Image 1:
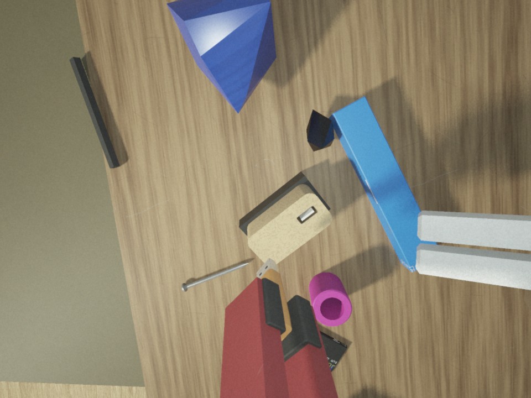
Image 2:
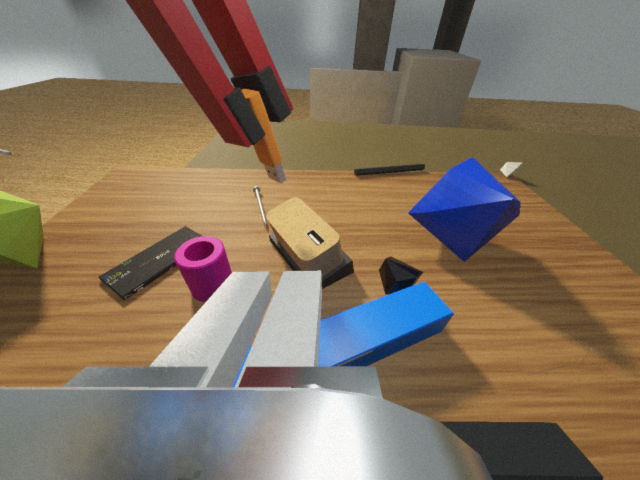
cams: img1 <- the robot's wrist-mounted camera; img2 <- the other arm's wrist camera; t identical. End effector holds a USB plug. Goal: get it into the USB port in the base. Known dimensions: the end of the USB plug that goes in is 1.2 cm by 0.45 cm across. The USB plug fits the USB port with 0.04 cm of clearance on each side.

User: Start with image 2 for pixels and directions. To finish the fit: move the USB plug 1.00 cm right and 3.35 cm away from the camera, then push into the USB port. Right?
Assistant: Not yet. That move goes the wrong way. Twist the USB plug 13.2° clockwise, as seen from its tail end. Move the USB plug 1.00 cm right and 3.35 cm towards the camera. Then guide it straight in.

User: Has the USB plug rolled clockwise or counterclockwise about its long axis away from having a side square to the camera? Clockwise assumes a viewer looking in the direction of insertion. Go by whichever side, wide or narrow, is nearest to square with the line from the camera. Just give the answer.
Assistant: counterclockwise
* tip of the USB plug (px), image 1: (265, 267)
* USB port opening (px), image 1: (307, 215)
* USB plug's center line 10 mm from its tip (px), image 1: (267, 277)
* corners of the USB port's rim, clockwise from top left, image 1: (296, 218), (312, 205), (317, 211), (301, 223)
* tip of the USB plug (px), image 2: (277, 178)
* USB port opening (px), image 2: (315, 237)
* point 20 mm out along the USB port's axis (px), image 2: (308, 213)
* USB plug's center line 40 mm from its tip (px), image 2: (252, 111)
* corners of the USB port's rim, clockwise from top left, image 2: (306, 233), (313, 229), (325, 241), (317, 246)
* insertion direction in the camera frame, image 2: [0.18, 0.64, 0.75]
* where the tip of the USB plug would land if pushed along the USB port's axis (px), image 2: (288, 207)
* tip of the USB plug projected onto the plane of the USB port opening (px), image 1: (262, 246)

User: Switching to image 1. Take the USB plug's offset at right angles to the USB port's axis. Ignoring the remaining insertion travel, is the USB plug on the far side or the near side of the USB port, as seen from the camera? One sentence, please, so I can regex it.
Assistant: It is on the far side.

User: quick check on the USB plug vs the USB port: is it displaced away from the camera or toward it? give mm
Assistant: away from the camera, 11.2 mm
